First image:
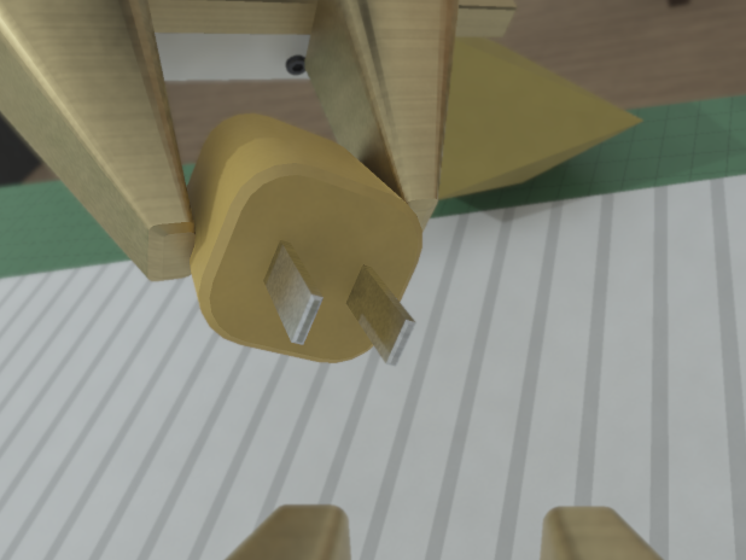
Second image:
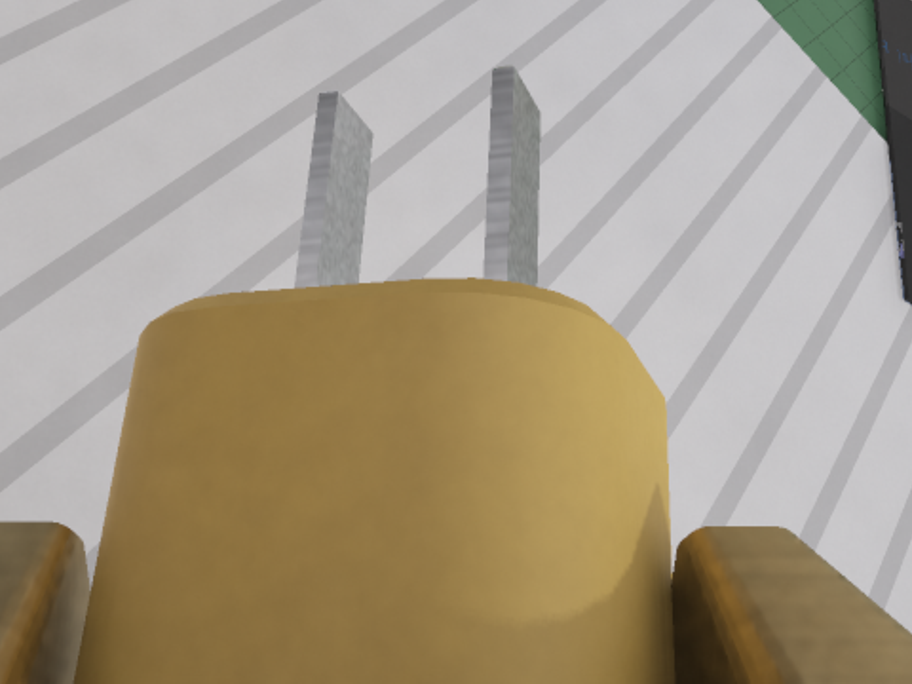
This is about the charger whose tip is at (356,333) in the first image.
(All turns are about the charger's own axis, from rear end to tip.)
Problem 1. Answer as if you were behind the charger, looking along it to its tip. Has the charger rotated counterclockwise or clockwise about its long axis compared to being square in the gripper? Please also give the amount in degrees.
counterclockwise, 22.6°
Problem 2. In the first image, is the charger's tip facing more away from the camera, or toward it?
toward
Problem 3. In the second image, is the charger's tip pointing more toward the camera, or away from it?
away
